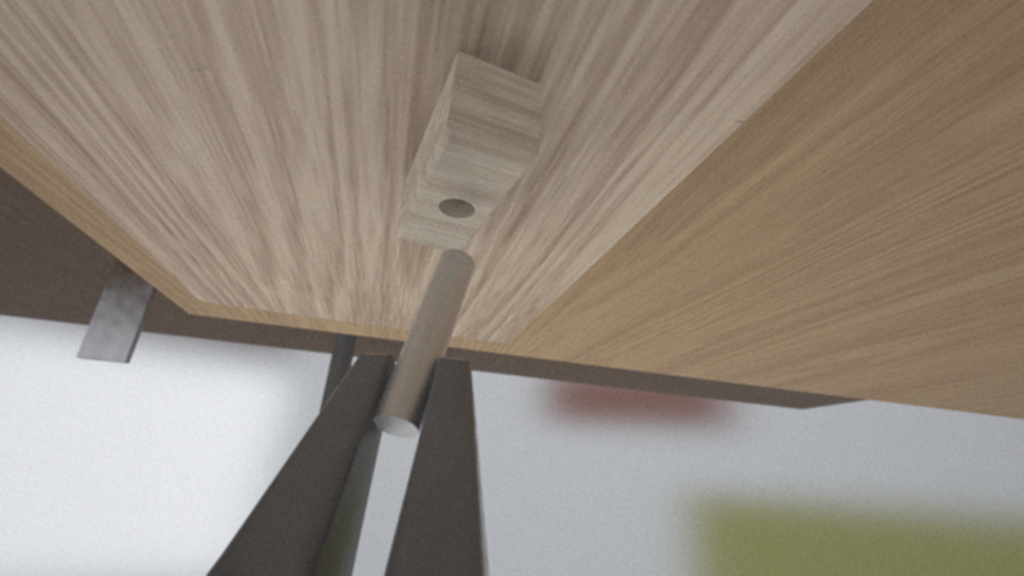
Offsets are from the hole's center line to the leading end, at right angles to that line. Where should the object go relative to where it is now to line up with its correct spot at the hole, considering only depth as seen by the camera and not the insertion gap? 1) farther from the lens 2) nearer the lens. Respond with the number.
1
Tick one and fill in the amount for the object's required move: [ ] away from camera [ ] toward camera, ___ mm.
Away from camera, 1.1 mm
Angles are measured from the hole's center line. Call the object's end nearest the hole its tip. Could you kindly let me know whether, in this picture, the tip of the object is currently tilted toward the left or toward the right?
The tip is tilted toward the right.
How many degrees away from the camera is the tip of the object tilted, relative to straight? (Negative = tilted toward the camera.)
18°
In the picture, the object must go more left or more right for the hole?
More left
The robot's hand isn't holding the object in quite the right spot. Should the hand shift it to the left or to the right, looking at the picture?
It should shift it to the left.
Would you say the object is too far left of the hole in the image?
No
